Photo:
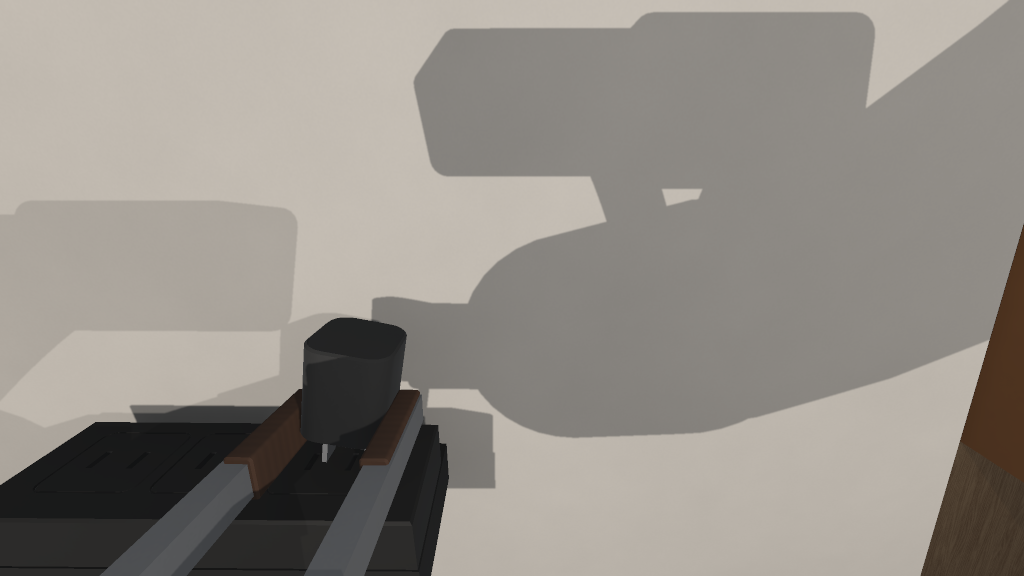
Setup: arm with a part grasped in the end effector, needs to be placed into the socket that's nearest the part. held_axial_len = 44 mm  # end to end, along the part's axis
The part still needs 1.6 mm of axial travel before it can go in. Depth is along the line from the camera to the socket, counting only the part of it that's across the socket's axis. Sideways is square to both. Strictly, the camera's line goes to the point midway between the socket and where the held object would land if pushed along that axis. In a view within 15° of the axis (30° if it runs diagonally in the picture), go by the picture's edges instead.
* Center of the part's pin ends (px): (348, 458)
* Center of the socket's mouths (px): (332, 461)
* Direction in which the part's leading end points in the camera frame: [-0.20, 0.93, 0.30]
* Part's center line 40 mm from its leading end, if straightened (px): (327, 349)
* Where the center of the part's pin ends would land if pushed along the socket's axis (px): (349, 462)
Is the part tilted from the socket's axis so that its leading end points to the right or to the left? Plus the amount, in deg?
Left, 11.4°
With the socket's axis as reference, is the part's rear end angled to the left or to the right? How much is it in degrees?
Right, 11.4°
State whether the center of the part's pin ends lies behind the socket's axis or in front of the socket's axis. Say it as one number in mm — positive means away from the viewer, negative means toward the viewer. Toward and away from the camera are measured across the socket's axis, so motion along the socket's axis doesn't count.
-3
